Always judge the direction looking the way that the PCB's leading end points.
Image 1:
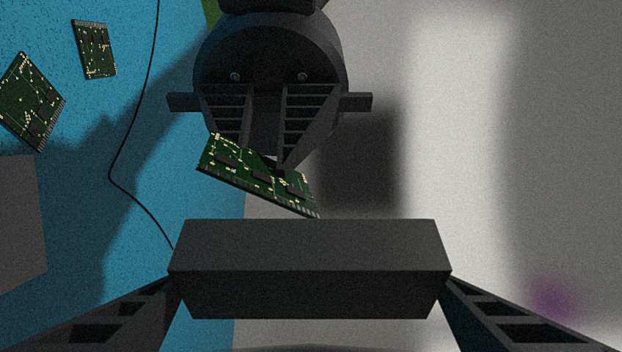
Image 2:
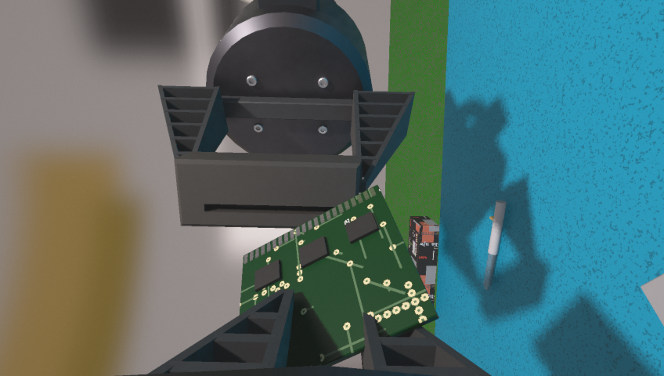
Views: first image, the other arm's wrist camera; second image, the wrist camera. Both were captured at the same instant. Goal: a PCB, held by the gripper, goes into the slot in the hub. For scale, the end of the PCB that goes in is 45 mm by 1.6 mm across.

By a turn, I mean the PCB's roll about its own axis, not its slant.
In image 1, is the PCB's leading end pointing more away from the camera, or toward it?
toward

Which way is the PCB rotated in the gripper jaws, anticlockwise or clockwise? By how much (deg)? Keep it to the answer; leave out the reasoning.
anticlockwise, 30 deg
